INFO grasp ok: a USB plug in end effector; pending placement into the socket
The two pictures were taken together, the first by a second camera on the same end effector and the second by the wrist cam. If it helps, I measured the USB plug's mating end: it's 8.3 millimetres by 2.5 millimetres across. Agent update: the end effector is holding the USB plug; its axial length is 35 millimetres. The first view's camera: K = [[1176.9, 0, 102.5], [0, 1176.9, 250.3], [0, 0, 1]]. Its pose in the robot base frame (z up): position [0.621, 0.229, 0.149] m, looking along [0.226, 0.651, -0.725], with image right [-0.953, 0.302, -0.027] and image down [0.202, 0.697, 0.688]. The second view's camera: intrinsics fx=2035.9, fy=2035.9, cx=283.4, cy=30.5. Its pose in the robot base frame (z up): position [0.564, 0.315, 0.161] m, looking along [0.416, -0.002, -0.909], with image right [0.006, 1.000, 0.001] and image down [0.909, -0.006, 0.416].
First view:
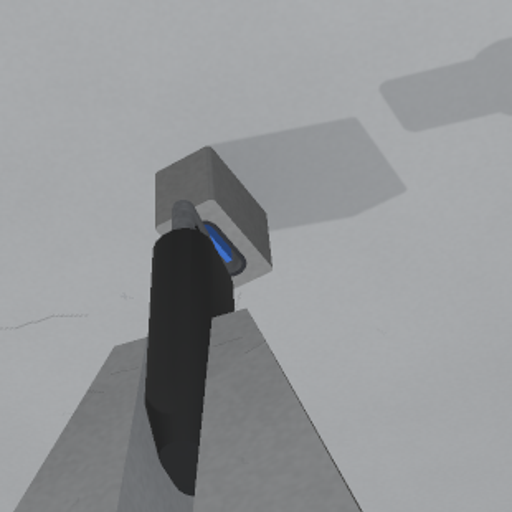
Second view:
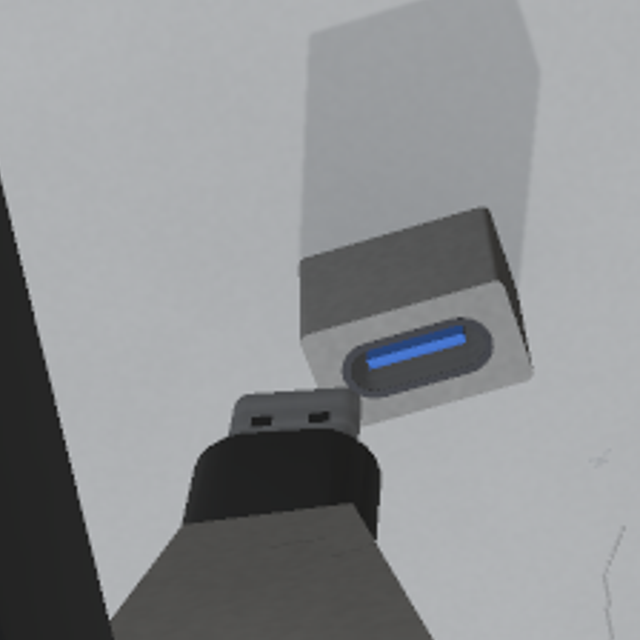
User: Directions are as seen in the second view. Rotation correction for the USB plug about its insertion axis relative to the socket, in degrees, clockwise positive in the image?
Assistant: -10
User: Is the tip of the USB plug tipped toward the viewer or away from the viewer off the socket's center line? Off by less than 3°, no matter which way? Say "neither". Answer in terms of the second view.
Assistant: neither
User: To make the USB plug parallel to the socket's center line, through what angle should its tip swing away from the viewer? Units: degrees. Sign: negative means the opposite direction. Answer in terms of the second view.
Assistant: 0
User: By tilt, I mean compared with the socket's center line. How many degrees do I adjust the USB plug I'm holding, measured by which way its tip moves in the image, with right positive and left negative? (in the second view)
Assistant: -6°
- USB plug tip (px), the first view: (193, 227)
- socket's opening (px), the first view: (215, 249)
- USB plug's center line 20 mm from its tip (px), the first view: (192, 350)
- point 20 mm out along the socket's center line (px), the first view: (223, 379)
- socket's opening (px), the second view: (417, 358)
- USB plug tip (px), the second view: (298, 404)
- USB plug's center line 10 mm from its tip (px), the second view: (283, 503)
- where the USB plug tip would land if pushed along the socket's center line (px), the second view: (297, 367)
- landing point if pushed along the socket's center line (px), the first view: (192, 202)
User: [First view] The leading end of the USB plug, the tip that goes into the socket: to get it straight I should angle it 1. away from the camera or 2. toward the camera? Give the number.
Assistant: 2
